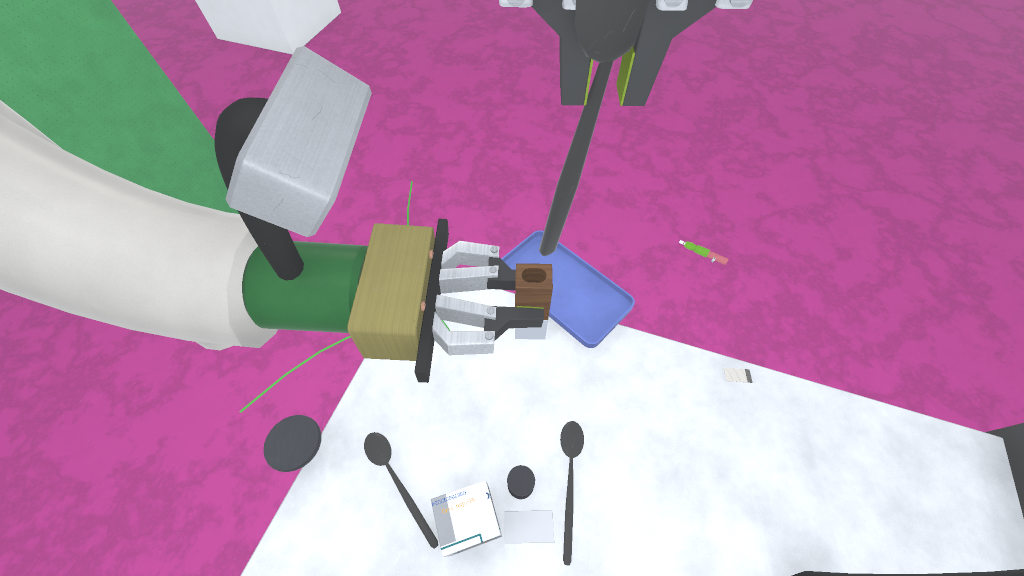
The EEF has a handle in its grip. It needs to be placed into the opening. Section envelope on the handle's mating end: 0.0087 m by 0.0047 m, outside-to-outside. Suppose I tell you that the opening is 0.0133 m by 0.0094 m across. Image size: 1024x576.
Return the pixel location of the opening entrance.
(534, 275)
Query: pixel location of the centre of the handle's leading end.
(546, 253)
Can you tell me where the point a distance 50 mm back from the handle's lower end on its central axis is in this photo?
(566, 187)
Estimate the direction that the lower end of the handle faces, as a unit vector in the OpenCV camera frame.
[-0.09, 0.43, 0.90]
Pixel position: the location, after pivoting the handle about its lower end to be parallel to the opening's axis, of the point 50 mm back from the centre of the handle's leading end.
(554, 176)
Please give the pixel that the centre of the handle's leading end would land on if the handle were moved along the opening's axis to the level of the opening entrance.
(543, 275)
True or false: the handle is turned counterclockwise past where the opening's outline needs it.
True
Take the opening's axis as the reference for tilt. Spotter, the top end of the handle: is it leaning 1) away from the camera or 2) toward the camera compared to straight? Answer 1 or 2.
2
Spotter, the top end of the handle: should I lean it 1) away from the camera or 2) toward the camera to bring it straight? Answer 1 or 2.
1
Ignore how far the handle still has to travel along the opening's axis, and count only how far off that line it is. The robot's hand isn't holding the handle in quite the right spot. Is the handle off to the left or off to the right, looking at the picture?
It's off to the right.
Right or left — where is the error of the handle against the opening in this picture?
Right
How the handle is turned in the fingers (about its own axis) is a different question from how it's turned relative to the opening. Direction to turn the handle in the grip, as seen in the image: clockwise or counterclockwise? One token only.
clockwise
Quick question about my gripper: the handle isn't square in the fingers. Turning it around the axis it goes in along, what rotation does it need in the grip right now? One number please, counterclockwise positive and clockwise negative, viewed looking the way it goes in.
-23°
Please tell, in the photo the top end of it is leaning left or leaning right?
right
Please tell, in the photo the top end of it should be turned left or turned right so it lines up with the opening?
left
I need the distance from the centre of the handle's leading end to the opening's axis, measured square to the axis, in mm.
5 mm
